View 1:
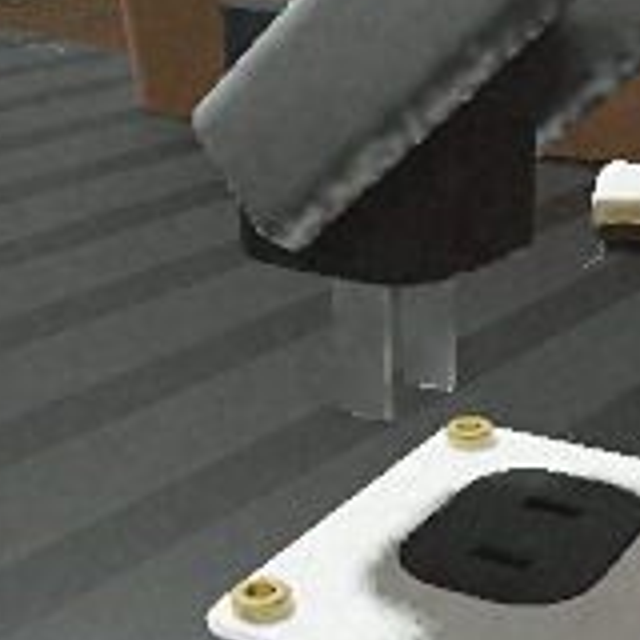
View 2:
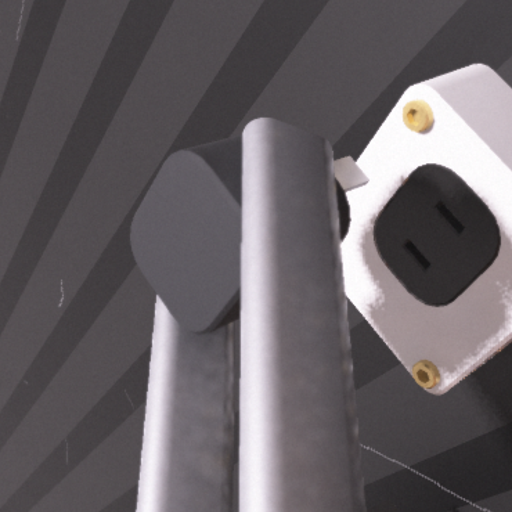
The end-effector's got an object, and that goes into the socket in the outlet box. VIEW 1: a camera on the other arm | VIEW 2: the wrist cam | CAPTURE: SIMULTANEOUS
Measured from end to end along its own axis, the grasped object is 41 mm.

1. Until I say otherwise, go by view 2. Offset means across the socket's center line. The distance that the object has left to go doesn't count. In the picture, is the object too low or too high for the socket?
It's too high in the picture.
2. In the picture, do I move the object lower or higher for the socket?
Move it lower in the picture.
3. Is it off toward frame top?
Yes
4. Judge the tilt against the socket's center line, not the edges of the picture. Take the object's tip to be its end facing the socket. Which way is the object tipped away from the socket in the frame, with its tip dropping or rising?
dropping
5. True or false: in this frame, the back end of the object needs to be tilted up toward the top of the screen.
False
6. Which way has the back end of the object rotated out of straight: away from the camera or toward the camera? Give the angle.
Toward the camera, 5°
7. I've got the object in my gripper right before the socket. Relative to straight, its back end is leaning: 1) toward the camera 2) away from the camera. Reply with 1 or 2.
1
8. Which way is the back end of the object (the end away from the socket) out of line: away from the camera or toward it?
Toward it
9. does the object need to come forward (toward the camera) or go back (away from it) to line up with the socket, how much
forward, 5 mm
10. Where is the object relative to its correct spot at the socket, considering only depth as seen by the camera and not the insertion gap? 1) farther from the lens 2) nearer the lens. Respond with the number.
1
